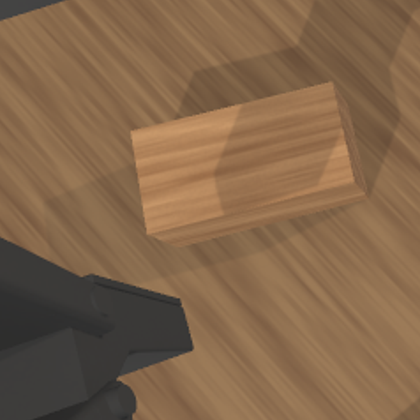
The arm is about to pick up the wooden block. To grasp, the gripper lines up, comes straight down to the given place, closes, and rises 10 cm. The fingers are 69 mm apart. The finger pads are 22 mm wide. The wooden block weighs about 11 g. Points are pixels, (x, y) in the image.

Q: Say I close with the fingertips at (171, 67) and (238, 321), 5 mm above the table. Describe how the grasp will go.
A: It's held firmly, and lifts cleanly.
